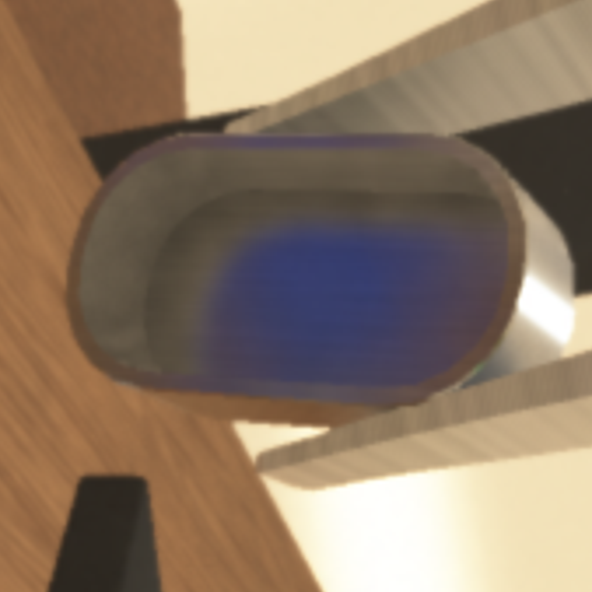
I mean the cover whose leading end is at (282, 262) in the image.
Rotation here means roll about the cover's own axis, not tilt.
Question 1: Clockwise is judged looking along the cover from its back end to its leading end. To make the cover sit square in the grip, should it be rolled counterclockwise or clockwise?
Clockwise
